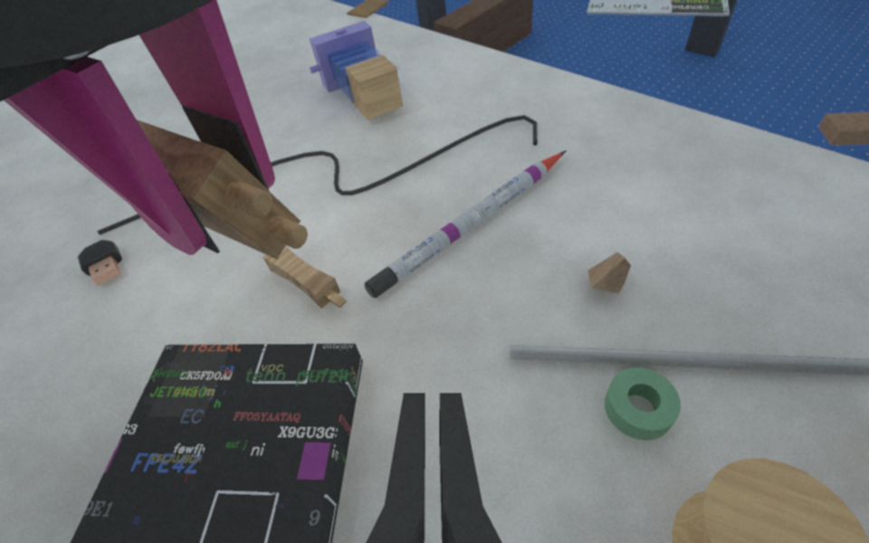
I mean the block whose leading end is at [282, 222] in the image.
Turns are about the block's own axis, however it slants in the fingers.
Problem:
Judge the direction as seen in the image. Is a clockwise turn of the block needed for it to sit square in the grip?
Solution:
Yes
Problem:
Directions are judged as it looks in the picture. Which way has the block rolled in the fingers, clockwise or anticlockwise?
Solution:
Anticlockwise
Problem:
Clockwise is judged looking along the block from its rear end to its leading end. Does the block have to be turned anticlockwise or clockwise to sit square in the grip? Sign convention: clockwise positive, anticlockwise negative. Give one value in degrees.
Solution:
-19
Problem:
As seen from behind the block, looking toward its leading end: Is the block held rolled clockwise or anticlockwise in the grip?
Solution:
Clockwise
